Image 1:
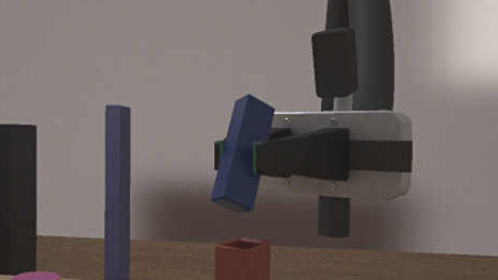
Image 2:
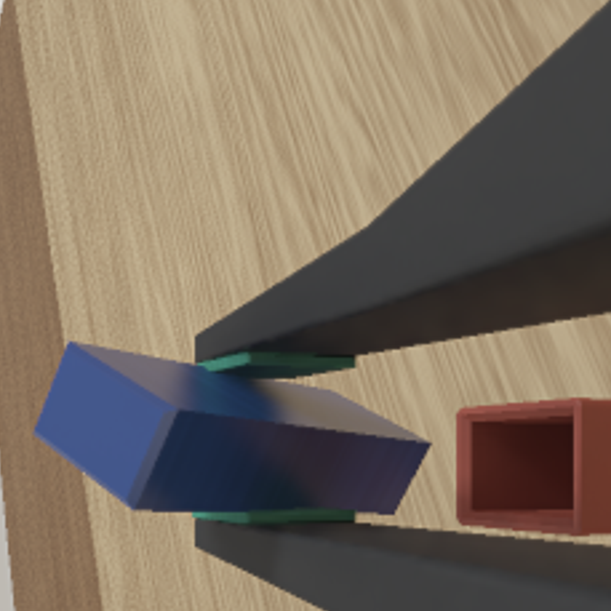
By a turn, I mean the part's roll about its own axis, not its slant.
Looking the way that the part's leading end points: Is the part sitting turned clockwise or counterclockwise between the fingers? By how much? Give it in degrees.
Clockwise, 27.9°
